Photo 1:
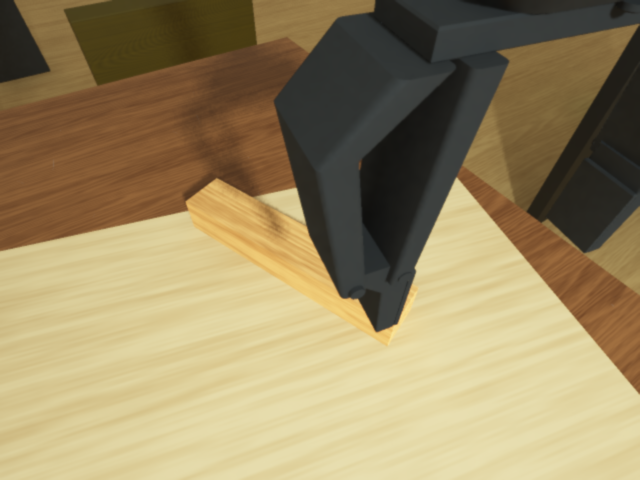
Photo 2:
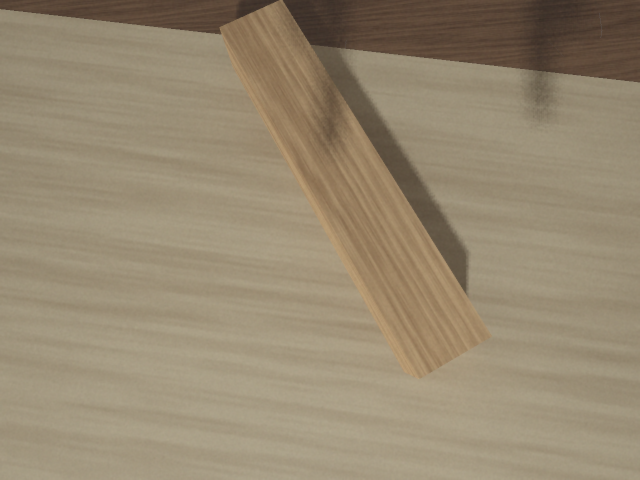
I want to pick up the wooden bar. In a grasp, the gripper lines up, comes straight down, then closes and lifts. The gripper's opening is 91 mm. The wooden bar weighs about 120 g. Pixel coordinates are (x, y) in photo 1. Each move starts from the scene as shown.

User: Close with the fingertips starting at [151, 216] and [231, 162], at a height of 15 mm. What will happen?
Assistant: The fingers miss it, and close on air.

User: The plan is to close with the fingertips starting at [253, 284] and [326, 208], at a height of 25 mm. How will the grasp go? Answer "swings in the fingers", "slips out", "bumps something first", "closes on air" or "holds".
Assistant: holds

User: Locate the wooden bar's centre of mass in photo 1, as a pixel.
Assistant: [292, 253]

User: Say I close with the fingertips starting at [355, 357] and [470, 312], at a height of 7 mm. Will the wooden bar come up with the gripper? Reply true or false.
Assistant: false

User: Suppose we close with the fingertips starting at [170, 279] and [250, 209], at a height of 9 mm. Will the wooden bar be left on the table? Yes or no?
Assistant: No

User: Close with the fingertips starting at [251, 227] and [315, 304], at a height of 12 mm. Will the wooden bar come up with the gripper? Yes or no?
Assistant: No
